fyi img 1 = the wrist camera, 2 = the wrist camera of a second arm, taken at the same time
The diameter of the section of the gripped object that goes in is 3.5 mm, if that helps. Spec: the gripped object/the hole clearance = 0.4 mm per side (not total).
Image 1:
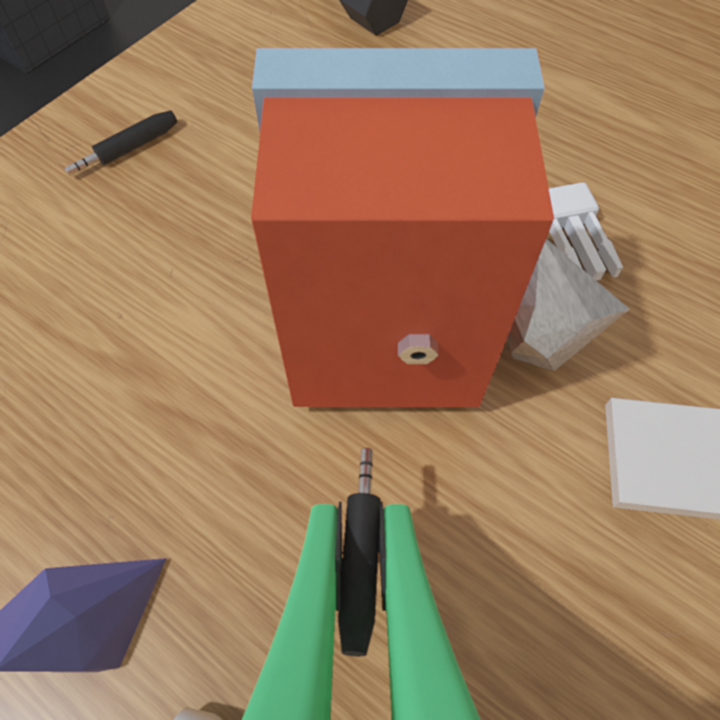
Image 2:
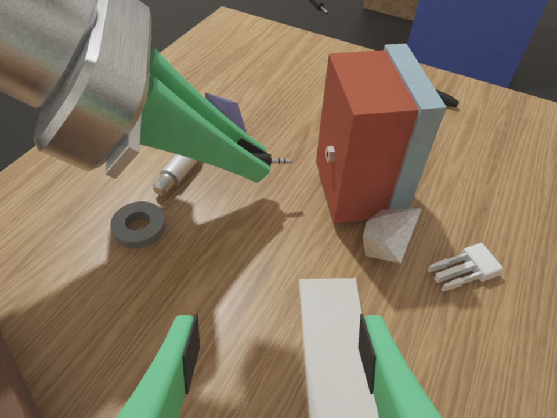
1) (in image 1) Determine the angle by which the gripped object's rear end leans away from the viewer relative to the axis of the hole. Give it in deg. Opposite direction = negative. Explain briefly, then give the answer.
If it were straight, the gripped object would be seen about 69° from end-on
It's seen about 63° from end-on
Its rear end leans 69 - 63 = 6° toward the viewer, so its tip points away from the viewer
So: -6

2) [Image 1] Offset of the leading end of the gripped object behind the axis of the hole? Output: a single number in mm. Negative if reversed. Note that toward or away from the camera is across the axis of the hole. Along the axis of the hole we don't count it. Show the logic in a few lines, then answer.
Image 1: tip at [367, 449], hole at [418, 355]
Image 2: tip at [291, 161], hole at [327, 154]
Let g be the gap along the axis, d the offset away from image 1's camera, and s the offset to the right in image 1
s ≈ -13.9 mm
In image 1 it looks 24.1 mm out along the axis: 0.87 g + 0.48 d + 0.02 s = 24.1
In image 2 it looks 2.5 mm across the axis (down is positive): 0.76 d + 0.64 s = 2.5
Solving: g = 19.7 mm, d = 15.0 mm
So: 15.0

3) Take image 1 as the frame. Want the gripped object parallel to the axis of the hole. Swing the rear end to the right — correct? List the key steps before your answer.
Tip at [367, 449]
30 mm back along its center line: [360, 563]
If it were straight, that would be at [367, 567]
The difference has a component of 7.2 px to the left
At about 4.18 px/mm, that's 7.2 / 4.18 = 1.7 mm
Its rear end leans asin(1.7 / 30) = 3° that way, so its tip points to the right
So: yes

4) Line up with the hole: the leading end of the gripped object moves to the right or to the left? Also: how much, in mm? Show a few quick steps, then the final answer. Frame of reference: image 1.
Tip at [367, 449], hole at [418, 355]
Gap along the axis ≈ 19.6 mm
Pushed straight in, it lands at [366, 383]
Its miss has a component of 52.1 px to the left
Scale that way ≈ 3.74 px/mm
Offset = 52.1 / 3.74 = 13.9 mm
So: 13.9 mm right
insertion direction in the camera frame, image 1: [0.00, -0.88, 0.48]
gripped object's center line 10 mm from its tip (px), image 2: [276, 160]
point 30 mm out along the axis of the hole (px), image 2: [279, 158]
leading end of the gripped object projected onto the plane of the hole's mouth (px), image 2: [320, 158]
